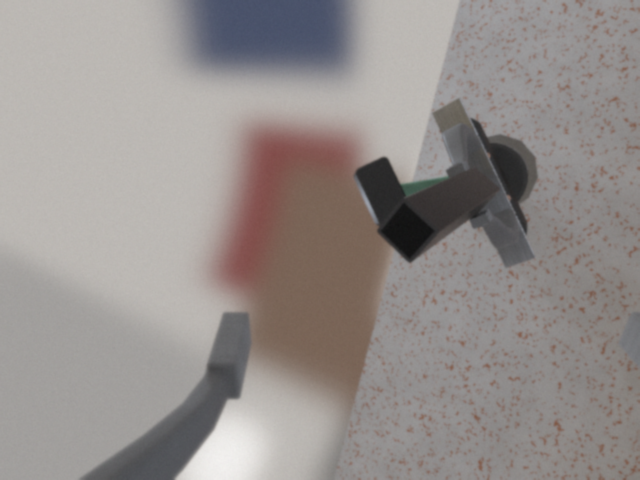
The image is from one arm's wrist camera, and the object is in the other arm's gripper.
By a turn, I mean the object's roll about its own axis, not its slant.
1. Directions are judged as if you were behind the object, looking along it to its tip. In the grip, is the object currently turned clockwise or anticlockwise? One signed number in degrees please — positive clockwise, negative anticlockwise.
+24

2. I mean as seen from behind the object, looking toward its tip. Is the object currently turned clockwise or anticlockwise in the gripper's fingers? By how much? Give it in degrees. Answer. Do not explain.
24° clockwise

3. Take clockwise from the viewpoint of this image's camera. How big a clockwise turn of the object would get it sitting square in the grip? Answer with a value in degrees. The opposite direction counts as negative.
+24

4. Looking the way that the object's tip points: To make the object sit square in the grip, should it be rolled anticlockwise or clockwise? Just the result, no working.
Anticlockwise
